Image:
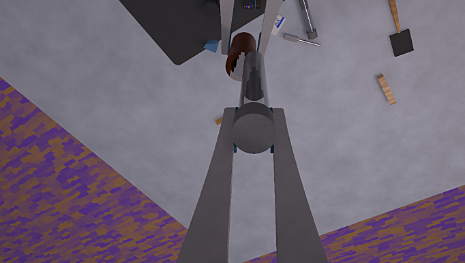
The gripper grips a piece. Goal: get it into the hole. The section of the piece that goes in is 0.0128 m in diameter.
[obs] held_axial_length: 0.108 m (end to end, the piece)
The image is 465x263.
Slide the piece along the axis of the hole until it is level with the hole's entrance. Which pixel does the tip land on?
[254, 59]

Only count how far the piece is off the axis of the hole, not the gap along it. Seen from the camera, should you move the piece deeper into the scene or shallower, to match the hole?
Deeper

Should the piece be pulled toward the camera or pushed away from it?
pushed

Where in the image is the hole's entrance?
[240, 66]

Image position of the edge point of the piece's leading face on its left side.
[245, 60]

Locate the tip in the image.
[254, 60]

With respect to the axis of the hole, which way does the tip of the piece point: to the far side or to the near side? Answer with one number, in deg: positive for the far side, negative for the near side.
2

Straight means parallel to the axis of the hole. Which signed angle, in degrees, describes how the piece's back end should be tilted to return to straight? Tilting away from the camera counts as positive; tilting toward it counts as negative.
+2°

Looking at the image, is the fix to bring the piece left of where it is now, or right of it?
The fix is to bring it left.

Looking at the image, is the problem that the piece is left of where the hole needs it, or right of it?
It's right of it.

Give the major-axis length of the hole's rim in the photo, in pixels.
21

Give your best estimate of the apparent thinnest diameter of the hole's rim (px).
20

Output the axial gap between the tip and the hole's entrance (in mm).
3

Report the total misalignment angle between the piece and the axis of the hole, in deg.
2
